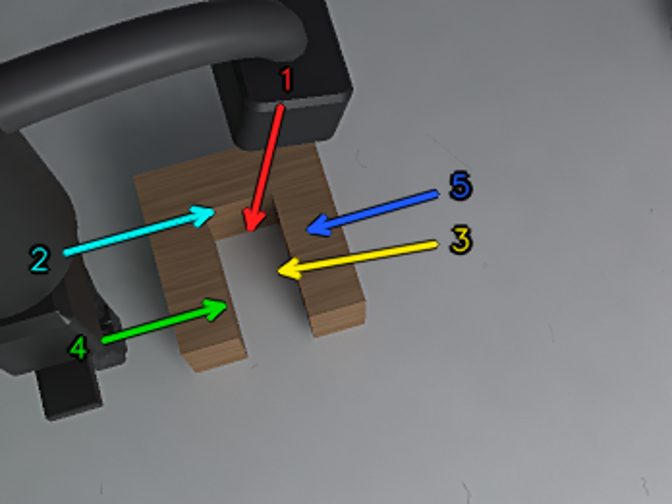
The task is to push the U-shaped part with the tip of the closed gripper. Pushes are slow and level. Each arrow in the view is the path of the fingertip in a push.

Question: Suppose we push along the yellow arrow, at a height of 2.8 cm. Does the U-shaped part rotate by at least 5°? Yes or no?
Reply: Yes

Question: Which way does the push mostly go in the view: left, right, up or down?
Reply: left

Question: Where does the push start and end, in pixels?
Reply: From (434, 244) to (281, 271)
